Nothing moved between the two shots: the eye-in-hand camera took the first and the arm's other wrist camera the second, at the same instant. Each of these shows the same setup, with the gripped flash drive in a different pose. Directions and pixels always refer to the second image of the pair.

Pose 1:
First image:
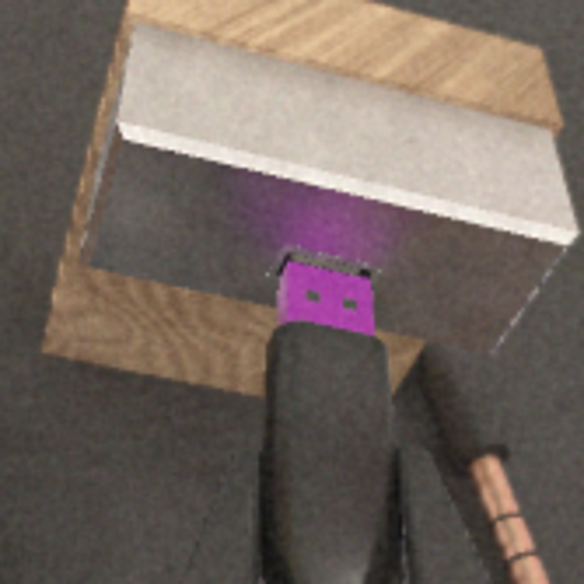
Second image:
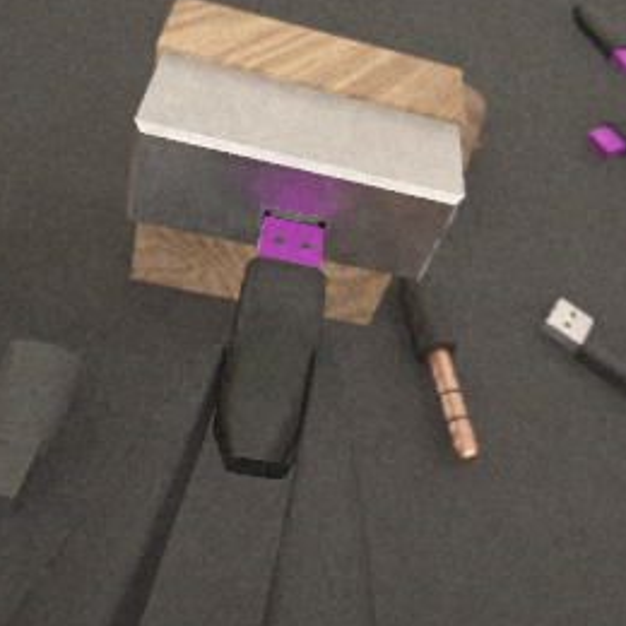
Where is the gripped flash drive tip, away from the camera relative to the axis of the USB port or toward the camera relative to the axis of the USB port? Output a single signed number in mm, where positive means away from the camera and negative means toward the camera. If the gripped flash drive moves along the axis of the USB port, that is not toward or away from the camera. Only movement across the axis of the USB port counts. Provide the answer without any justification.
-0.1

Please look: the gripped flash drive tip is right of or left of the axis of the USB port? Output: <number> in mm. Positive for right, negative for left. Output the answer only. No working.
0.0

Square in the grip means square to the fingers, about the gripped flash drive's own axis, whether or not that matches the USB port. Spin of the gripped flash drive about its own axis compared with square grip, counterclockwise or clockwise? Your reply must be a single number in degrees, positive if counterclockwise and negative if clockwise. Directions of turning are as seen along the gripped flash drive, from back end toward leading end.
-20.3

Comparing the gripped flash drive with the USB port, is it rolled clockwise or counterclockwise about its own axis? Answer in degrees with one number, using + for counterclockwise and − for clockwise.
0.0

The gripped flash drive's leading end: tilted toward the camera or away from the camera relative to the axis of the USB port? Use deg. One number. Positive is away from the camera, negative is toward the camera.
-0.1
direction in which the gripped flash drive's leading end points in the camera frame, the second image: [0.03, -0.68, 0.73]

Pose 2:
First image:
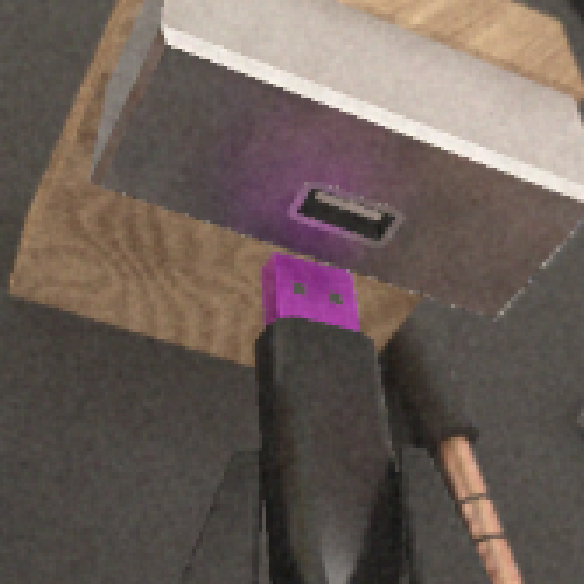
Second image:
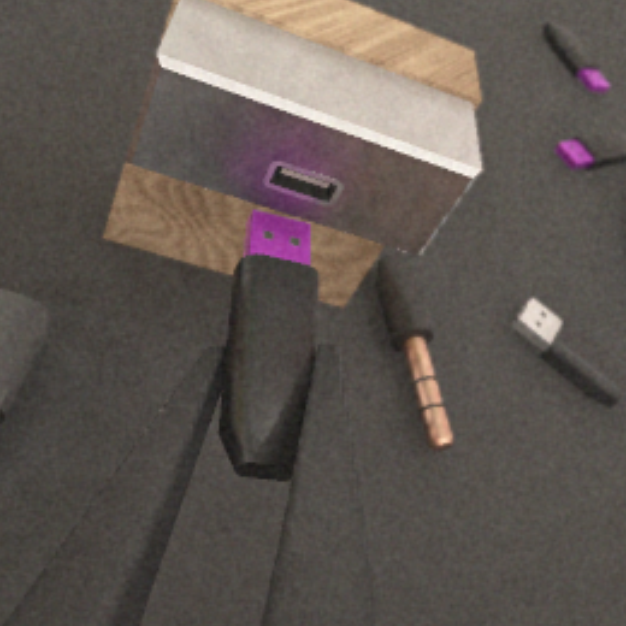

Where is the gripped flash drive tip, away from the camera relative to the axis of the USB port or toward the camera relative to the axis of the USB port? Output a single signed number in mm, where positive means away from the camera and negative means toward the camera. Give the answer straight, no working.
8.5

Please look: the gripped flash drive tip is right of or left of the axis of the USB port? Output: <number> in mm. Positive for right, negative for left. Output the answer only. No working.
-3.8

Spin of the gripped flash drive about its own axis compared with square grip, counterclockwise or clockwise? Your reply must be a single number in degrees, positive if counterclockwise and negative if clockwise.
-29.1

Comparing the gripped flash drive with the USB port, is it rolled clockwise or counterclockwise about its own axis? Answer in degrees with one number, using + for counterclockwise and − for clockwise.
-1.0

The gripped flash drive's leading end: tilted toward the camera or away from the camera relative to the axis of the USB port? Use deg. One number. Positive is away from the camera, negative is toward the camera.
-4.6
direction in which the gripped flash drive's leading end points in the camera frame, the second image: [-0.06, -0.73, 0.68]

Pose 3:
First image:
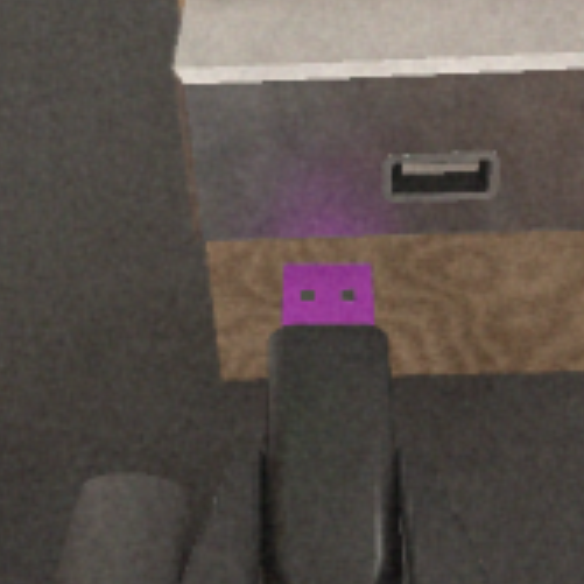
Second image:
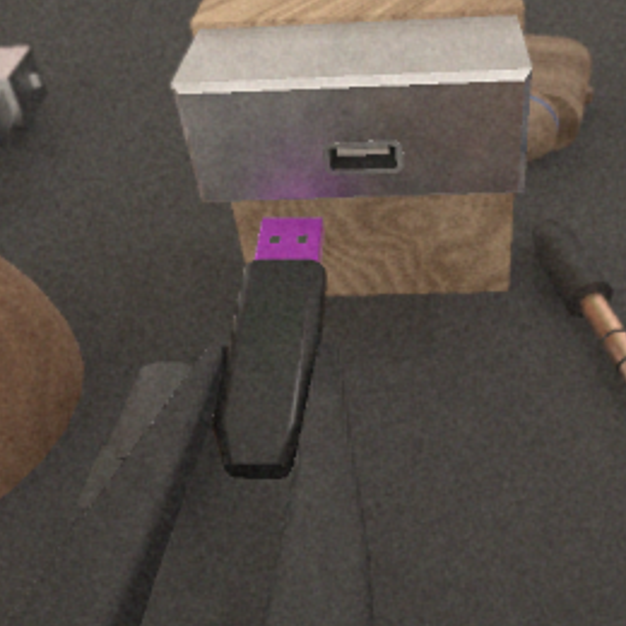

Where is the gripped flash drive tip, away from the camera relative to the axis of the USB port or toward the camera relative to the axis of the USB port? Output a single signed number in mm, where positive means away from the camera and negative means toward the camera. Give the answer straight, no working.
17.8

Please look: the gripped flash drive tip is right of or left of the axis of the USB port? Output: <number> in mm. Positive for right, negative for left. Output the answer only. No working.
-11.4

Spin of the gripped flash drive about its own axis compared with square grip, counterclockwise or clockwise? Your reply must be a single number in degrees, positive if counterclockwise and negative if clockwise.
0.1

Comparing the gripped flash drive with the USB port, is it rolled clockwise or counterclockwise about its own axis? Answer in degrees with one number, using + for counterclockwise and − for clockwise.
0.0

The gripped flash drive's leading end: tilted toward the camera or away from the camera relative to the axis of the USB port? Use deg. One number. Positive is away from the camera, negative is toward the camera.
-9.0
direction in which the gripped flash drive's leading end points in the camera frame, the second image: [0.04, -0.71, 0.70]
